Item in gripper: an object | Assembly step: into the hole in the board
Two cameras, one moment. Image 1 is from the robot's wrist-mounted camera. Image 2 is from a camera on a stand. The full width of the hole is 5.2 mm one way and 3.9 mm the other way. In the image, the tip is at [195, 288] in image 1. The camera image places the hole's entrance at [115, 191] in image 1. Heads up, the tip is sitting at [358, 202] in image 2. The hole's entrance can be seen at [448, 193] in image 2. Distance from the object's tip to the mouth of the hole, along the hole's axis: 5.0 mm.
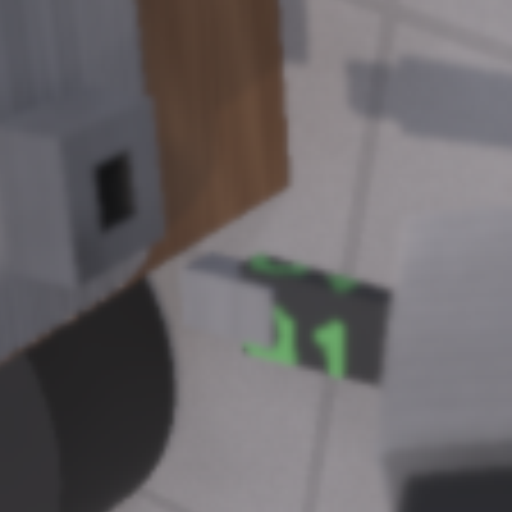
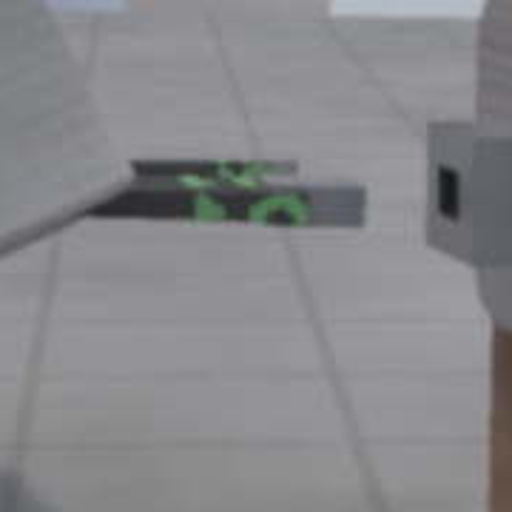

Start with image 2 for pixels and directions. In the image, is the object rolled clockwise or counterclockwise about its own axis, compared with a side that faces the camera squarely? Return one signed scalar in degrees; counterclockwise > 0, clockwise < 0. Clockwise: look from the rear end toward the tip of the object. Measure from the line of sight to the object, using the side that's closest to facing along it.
-10
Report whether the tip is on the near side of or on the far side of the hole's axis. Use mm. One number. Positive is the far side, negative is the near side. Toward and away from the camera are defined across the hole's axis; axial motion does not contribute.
7.5
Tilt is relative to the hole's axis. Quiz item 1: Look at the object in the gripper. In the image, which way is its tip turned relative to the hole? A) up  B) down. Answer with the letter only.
B
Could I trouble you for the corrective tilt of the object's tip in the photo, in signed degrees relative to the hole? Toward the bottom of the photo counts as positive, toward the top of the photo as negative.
-3°
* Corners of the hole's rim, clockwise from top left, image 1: [92, 165], [129, 147], [136, 215], [100, 235]
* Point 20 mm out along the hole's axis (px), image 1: [358, 241]
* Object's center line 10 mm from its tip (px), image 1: [309, 318]
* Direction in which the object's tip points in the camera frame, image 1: [-0.89, -0.18, 0.42]
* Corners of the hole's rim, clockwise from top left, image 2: [438, 163], [460, 172], [459, 223], [437, 213]
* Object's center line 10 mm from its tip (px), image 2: [232, 199]
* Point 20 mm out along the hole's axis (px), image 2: [189, 199]
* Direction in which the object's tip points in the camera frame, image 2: [0.91, 0.00, 0.42]
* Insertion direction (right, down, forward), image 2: [0.91, -0.05, 0.41]
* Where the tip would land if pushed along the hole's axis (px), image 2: [419, 200]
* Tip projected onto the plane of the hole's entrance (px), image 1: [140, 275]
